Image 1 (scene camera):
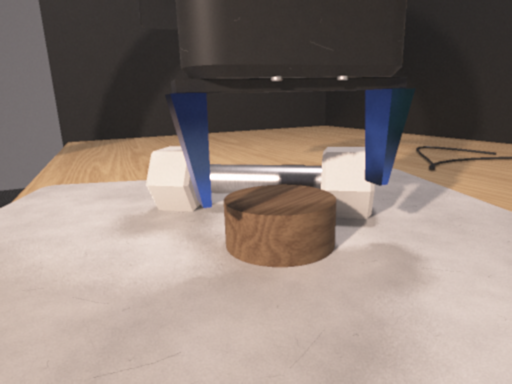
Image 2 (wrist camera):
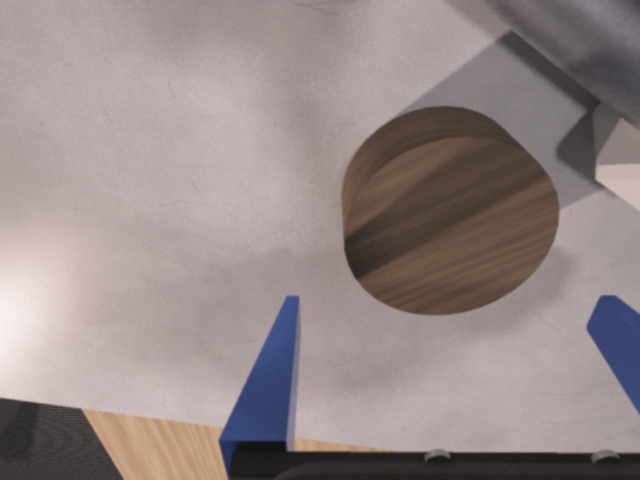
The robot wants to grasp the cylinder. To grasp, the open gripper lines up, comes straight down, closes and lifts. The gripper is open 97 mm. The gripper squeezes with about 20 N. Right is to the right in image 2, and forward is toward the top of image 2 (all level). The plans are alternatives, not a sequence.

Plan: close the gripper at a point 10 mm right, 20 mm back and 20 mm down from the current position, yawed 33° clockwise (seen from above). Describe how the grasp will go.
A finger hits the cylinder on the way in.

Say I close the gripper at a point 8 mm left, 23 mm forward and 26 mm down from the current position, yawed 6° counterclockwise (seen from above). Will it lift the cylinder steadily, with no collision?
Yes

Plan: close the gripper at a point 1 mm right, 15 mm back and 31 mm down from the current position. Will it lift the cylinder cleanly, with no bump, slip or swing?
No

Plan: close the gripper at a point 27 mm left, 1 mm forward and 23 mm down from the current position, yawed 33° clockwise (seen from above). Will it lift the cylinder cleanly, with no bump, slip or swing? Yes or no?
No

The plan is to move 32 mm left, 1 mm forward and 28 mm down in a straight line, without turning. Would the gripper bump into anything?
Yes

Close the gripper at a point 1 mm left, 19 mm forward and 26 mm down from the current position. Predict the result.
It's held firmly, and lifts cleanly.

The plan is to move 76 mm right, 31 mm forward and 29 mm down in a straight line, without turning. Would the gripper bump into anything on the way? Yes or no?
Yes

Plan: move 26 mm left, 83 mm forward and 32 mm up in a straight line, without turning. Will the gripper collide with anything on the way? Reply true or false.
false
